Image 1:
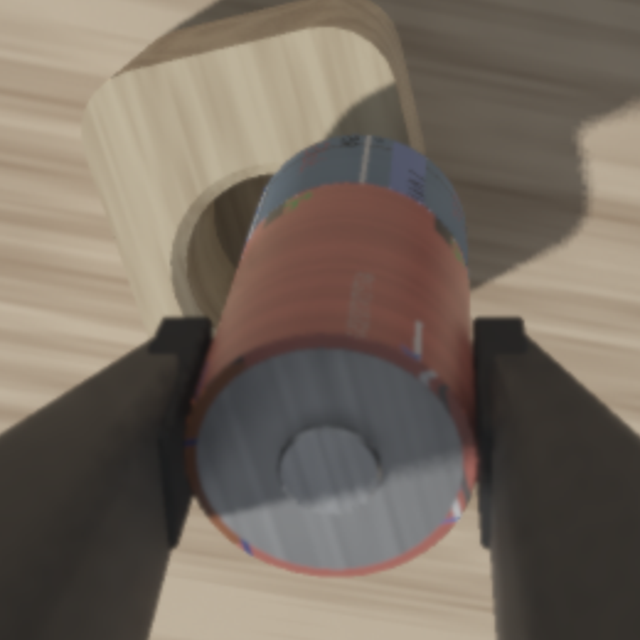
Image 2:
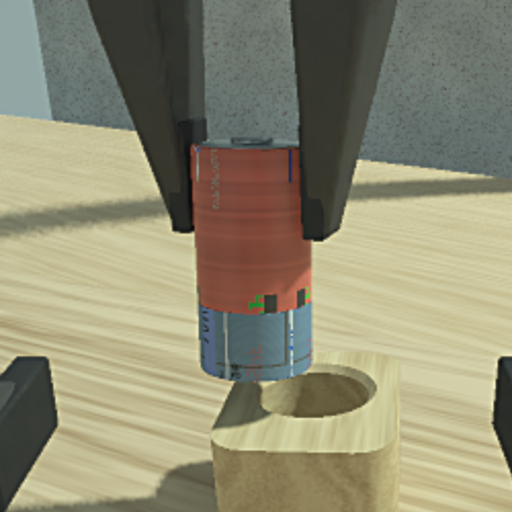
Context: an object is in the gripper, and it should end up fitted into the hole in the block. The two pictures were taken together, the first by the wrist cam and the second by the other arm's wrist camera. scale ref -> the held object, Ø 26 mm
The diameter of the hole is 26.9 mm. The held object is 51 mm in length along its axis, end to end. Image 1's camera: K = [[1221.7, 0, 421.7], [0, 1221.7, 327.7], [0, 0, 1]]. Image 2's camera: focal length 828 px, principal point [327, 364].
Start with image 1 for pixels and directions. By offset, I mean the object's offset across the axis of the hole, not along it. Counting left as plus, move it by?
8 mm
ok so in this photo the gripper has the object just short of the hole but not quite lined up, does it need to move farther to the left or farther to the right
farther to the left
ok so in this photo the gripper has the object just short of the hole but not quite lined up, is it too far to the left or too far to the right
too far to the right
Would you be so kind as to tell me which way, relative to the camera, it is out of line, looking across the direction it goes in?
Toward the camera
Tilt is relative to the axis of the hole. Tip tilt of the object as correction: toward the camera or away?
As correction, the tip should be tilted 5.4° away from the camera.
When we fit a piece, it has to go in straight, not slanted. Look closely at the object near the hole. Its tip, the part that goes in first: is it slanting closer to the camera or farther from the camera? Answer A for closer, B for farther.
A
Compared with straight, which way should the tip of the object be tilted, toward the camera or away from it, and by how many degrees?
Away from the camera, 5.4°
